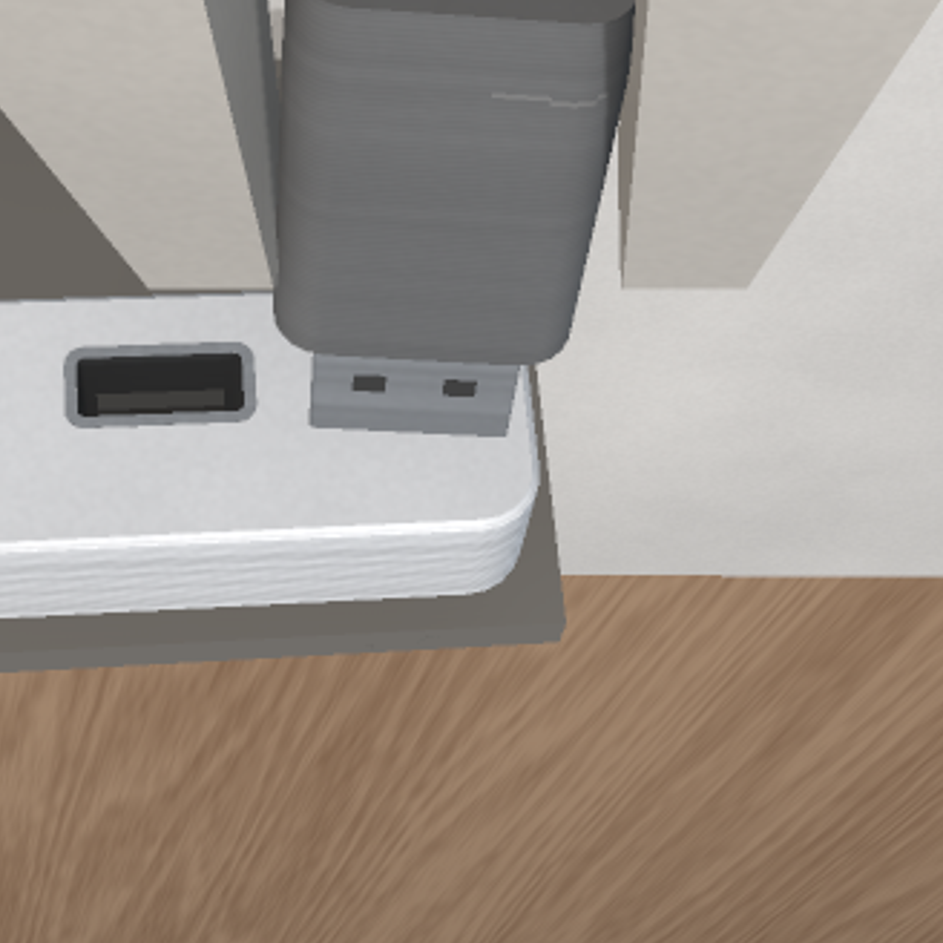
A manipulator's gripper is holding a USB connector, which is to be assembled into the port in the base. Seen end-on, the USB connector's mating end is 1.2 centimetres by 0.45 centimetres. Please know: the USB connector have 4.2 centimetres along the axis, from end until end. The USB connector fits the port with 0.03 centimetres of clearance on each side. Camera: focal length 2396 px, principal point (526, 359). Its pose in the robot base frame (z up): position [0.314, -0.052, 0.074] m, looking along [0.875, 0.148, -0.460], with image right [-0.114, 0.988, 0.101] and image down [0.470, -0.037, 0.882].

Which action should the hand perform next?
Swing the USB connector's rear end 3.8° nearer to the camera, pivoting on its tip. Turn it 6.2° anticlockwise, as seen from its rear end. Shift the USB connector 17 mm to the left and 18 mm further from the camera. Then push it straight in.
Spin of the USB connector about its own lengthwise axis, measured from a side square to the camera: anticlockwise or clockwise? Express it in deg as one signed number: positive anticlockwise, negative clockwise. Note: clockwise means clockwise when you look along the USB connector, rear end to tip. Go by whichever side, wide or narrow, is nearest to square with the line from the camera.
4.9
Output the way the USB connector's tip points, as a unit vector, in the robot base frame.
[1.00, 0.00, 0.07]
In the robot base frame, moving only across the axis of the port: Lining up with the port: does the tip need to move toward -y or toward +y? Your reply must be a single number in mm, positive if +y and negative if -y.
-15
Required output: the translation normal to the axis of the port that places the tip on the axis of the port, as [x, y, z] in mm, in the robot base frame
[0.0, -15.1, -19.5]
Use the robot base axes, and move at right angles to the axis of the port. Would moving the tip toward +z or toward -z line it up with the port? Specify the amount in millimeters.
-z, 20 mm
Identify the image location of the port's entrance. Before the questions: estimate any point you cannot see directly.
(160, 384)
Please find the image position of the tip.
(409, 402)
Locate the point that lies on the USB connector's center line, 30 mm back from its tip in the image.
(448, 98)
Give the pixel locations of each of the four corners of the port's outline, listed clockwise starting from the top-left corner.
(76, 358), (241, 352), (244, 410), (77, 417)
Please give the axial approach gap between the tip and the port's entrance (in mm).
34 mm
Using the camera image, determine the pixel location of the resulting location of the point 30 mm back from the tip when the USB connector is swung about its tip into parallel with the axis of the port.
(451, 130)
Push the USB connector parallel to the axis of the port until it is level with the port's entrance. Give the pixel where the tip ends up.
(376, 612)
